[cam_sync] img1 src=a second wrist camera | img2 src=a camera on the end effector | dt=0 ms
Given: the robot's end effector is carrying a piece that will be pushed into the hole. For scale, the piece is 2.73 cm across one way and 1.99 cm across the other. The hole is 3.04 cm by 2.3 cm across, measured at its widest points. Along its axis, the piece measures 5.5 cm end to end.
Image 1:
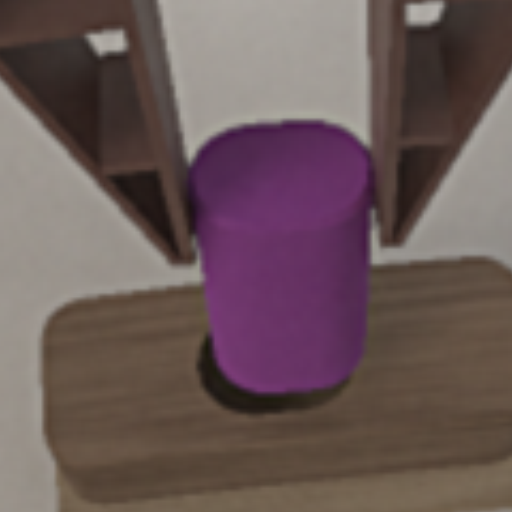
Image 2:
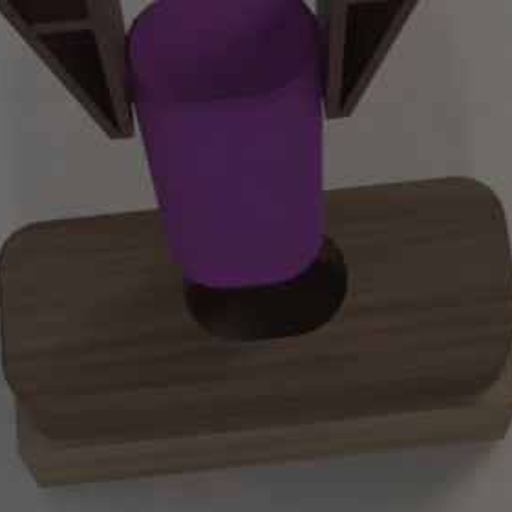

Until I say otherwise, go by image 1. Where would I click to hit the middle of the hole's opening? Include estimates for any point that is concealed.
[276, 358]

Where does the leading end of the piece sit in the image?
[290, 344]

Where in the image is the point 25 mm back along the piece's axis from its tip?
[286, 274]

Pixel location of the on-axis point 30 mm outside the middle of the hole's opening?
[266, 278]

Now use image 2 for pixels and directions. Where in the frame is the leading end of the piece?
[245, 236]

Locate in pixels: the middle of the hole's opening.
[264, 281]

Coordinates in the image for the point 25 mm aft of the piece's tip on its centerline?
[235, 160]

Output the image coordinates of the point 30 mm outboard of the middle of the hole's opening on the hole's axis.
[260, 199]

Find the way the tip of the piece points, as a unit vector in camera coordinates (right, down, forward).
[0.06, 0.27, 0.96]

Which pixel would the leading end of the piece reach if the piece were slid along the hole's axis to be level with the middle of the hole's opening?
[247, 266]

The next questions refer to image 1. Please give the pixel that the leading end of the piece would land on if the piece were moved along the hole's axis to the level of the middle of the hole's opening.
[293, 372]

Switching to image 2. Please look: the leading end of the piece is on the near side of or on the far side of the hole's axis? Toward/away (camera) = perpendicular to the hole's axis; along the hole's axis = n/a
far side

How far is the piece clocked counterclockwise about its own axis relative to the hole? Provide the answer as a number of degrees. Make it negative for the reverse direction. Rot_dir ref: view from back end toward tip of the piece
-0.9

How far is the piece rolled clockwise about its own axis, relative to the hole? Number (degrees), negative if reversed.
+0.9

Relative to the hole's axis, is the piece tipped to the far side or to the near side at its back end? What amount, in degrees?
far side, 0.6°

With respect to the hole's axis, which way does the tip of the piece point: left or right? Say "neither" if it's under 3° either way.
neither
